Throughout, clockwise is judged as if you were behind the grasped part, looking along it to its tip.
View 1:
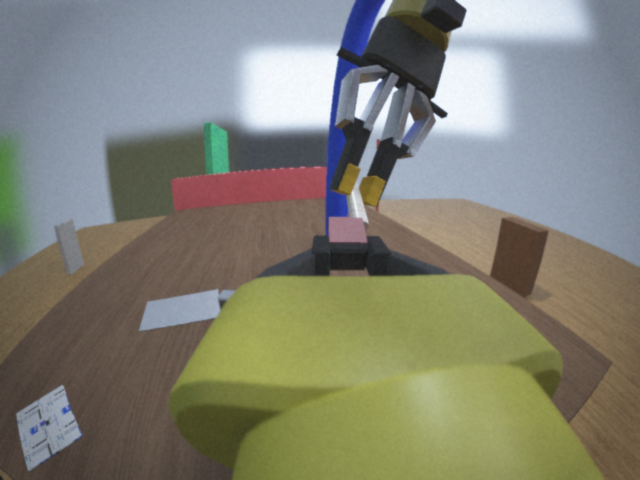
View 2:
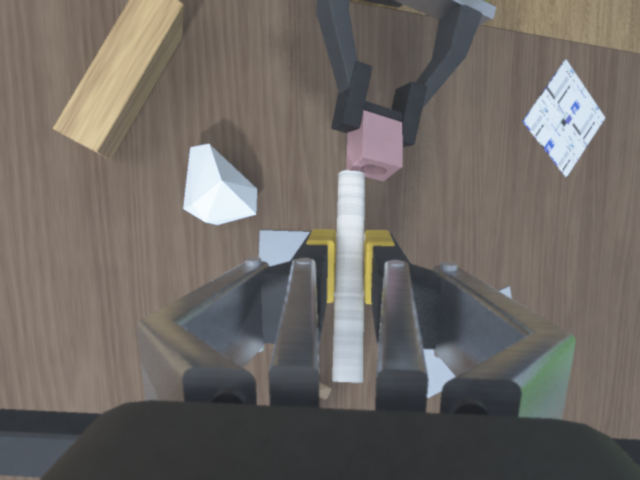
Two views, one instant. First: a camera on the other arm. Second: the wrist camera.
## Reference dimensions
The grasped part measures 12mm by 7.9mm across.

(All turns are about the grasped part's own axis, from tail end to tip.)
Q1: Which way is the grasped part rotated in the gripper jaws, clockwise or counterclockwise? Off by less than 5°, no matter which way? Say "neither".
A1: Clockwise
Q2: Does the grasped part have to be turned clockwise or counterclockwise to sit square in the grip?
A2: Counterclockwise
